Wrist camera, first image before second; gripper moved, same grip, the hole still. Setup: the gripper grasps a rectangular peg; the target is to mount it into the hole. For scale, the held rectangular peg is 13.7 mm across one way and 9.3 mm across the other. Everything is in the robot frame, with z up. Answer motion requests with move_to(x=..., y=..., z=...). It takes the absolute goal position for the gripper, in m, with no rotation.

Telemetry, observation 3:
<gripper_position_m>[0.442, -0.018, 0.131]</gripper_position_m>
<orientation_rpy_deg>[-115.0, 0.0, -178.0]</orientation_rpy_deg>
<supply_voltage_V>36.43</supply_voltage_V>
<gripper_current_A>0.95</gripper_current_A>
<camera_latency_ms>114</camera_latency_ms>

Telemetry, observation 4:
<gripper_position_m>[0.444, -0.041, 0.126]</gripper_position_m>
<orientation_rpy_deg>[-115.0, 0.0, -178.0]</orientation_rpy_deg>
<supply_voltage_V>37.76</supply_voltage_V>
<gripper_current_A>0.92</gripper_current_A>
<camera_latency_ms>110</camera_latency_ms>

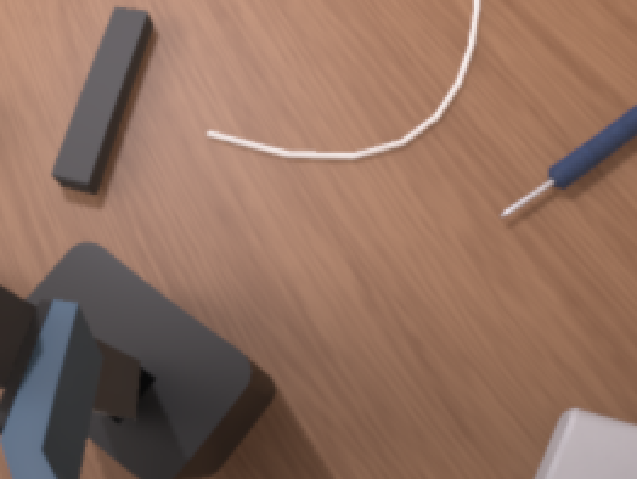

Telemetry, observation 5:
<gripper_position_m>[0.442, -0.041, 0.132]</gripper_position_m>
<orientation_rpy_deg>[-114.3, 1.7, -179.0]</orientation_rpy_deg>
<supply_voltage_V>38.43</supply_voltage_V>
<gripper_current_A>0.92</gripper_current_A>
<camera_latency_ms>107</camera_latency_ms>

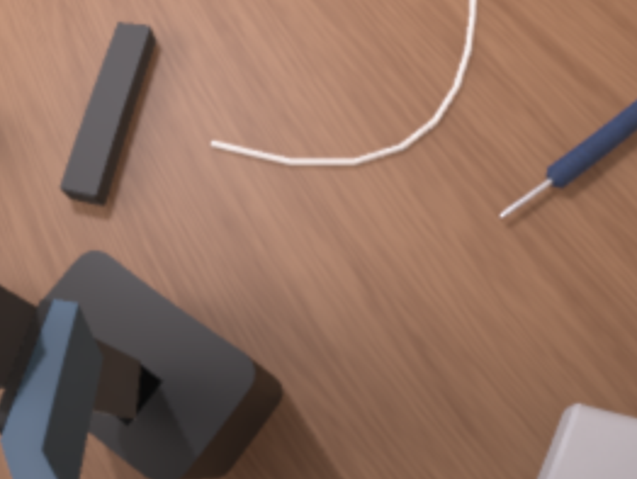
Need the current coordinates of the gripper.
[0.442, -0.041, 0.132]
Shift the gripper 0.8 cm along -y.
move_to(x=0.442, y=-0.049, z=0.132)
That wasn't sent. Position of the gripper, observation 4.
[0.444, -0.041, 0.126]
